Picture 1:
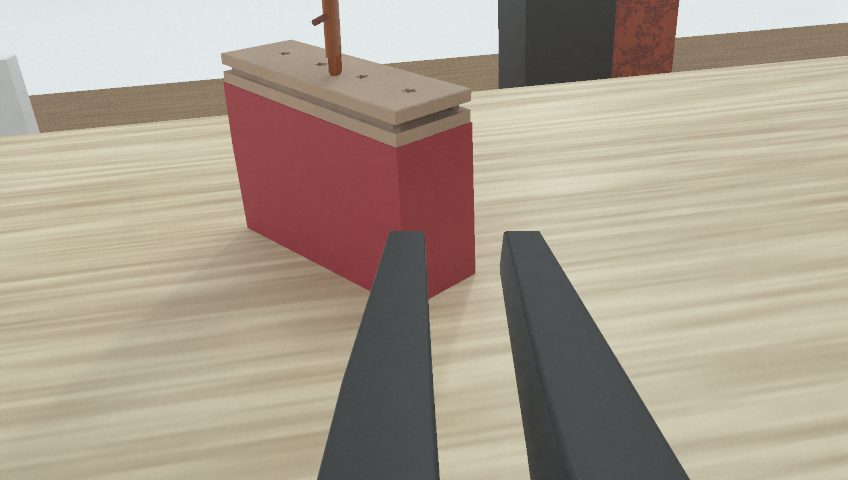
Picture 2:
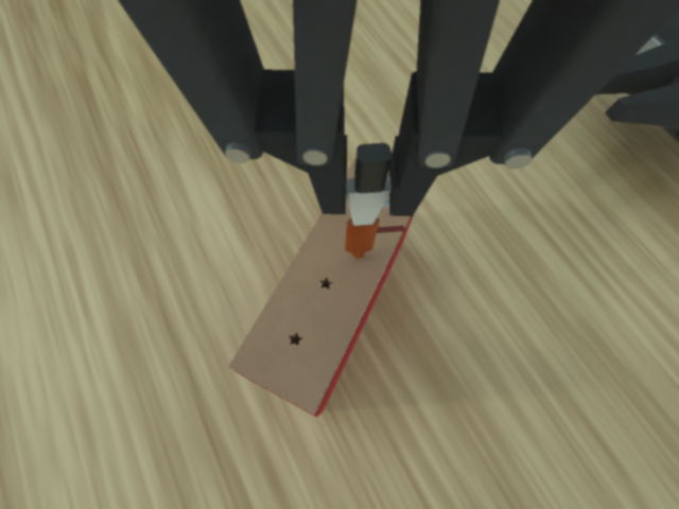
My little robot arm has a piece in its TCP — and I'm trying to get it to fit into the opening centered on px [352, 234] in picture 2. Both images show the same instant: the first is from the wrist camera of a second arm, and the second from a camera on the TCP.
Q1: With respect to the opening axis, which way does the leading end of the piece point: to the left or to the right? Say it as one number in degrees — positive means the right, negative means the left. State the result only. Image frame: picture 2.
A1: 0.0

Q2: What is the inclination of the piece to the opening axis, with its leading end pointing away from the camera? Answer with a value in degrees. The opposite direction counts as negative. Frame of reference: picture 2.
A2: 0.0

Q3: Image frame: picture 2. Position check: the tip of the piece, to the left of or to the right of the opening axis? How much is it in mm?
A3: right, 3.0 mm

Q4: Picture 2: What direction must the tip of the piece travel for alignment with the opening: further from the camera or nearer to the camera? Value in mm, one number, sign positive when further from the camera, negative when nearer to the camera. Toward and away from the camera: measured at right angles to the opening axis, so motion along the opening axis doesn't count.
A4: 9.1

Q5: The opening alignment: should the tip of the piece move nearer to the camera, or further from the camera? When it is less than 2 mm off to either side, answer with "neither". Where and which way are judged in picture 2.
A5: further
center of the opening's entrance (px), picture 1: [362, 76]
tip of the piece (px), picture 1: [335, 75]
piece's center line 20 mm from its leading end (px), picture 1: [331, 14]
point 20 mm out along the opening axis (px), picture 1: [359, 16]
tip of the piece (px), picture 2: [357, 255]
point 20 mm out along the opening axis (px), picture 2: [355, 208]
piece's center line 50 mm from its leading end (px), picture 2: [370, 178]
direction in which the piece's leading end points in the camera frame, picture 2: [-0.02, 0.41, 0.91]
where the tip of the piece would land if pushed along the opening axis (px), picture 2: [357, 256]
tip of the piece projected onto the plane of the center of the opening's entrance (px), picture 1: [335, 75]

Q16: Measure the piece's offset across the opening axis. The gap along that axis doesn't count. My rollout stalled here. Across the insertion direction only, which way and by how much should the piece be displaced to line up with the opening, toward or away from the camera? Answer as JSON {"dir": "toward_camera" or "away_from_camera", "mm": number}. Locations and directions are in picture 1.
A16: {"dir": "toward_camera", "mm": 2.5}

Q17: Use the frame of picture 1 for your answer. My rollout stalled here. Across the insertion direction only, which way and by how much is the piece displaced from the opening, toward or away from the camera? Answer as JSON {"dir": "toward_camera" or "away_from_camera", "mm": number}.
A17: {"dir": "away_from_camera", "mm": 2.5}
